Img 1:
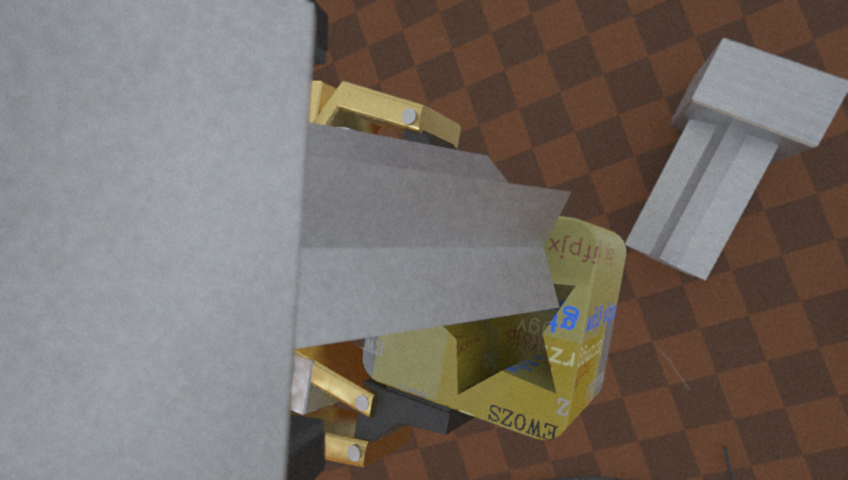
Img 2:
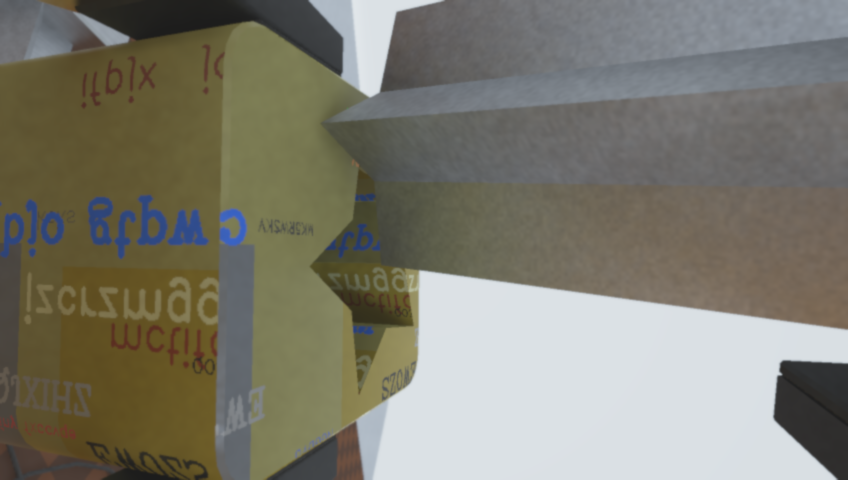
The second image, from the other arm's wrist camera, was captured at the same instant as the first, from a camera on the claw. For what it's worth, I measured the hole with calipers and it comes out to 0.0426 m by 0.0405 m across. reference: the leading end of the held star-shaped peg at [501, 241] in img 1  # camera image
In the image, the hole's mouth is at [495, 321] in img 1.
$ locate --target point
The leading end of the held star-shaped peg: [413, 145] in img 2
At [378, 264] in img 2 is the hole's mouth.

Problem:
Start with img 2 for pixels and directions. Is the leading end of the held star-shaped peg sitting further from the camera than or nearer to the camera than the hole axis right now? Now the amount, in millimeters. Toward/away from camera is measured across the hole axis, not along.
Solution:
Further, 2.3 mm
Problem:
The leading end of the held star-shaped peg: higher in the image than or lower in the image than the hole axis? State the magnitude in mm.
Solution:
Higher, 20.5 mm
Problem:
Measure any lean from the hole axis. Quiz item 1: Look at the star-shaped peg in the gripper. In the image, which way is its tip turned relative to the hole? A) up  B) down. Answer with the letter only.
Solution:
A
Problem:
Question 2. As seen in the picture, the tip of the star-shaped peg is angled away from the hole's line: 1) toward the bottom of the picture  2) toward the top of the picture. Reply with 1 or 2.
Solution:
2
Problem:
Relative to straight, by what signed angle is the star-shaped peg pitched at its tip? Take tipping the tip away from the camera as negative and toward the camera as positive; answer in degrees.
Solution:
-17°
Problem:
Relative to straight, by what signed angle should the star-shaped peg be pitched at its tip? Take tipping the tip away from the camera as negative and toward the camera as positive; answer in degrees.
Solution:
+17°
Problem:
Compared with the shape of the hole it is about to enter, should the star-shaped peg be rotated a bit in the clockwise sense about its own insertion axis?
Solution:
Yes
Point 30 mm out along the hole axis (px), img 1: [442, 335]
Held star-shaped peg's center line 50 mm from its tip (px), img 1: [326, 239]
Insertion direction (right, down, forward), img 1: [0.49, 0.05, 0.87]
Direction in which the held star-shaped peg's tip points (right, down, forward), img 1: [0.72, 0.01, 0.70]
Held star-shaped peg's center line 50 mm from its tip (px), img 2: [752, 133]
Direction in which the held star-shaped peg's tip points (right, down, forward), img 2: [-0.81, -0.08, 0.59]
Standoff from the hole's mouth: 6.3 mm
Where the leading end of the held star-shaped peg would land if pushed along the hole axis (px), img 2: [380, 147]
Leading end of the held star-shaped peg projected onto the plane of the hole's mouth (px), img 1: [510, 242]
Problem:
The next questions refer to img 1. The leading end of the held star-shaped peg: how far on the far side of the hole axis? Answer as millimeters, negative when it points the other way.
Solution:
-5.5
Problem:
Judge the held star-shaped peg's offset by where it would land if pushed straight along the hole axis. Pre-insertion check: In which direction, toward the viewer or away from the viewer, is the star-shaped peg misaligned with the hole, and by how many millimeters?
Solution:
Toward the viewer, 5.5 mm
